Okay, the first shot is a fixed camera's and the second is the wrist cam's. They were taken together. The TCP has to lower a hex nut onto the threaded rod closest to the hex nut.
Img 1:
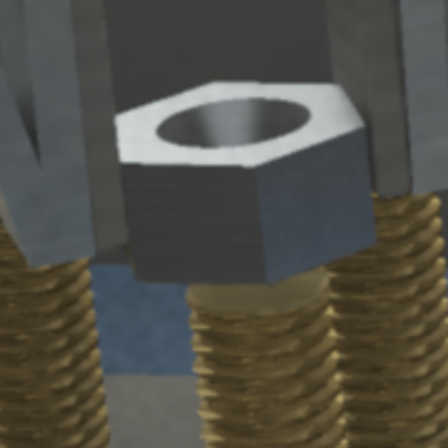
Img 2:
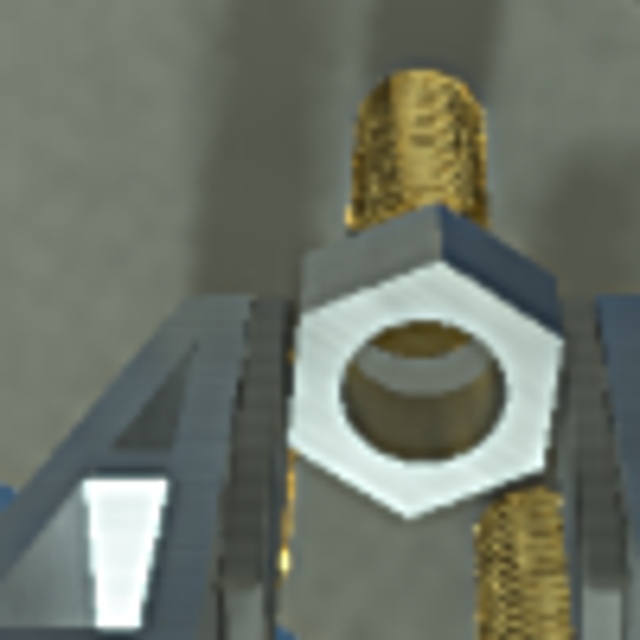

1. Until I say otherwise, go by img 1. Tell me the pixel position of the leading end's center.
[246, 242]
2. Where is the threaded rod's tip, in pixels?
[257, 281]
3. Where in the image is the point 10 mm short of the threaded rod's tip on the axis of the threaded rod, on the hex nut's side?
[242, 141]
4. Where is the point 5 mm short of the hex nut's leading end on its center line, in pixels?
[238, 172]
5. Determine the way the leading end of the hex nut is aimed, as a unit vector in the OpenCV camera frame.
[0.08, 0.96, 0.25]
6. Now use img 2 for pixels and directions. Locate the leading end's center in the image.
[423, 325]
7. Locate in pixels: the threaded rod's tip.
[418, 297]
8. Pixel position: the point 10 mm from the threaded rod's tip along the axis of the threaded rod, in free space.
[418, 375]
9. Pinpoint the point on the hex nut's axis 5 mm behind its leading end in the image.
[423, 364]
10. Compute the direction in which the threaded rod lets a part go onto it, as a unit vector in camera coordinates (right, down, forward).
[0.00, -0.53, 0.85]
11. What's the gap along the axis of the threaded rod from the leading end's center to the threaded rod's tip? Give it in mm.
3 mm
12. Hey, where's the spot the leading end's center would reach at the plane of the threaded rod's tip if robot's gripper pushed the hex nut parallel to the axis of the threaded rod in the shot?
[423, 305]
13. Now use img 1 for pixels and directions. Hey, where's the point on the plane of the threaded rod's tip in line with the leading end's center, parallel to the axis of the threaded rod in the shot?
[250, 280]
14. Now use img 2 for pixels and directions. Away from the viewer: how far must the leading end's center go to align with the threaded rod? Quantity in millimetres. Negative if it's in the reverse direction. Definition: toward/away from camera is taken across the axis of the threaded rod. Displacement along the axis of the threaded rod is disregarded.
-1
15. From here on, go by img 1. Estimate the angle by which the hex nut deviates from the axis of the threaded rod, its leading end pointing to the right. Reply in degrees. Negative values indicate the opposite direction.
0
